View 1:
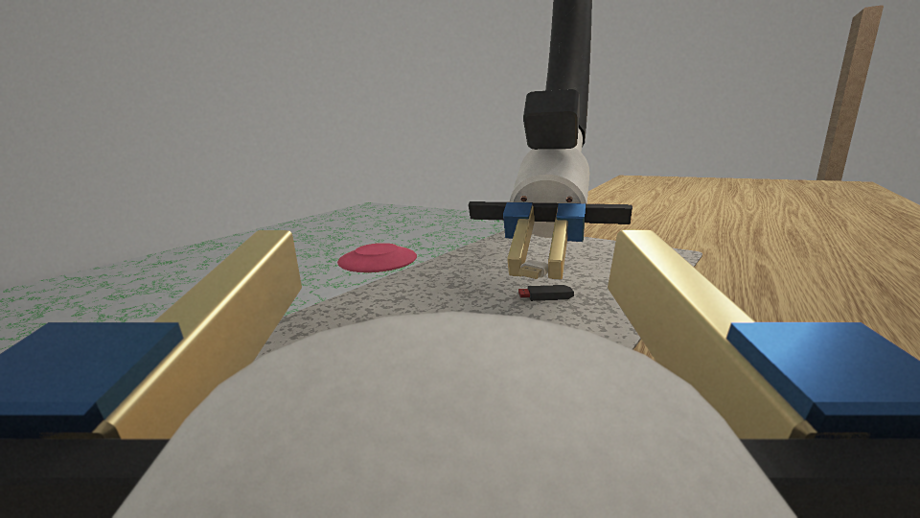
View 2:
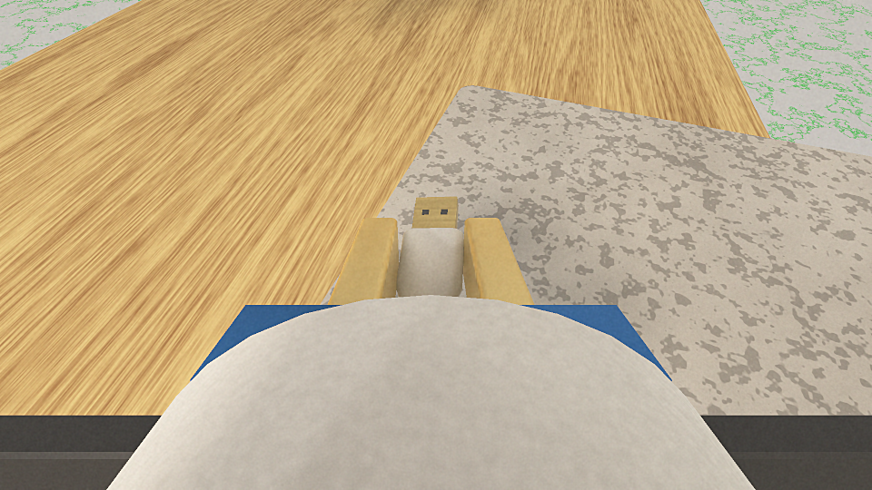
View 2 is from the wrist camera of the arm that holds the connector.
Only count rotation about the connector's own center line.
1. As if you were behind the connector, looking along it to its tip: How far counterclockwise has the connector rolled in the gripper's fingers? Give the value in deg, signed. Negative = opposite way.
+8
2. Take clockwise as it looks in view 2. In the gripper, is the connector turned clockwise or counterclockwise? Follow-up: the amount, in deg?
Counterclockwise, 8°
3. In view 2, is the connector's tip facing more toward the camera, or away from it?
Away
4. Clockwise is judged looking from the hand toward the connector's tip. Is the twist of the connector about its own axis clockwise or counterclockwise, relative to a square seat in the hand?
Counterclockwise
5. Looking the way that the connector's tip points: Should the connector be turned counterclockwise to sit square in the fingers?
No
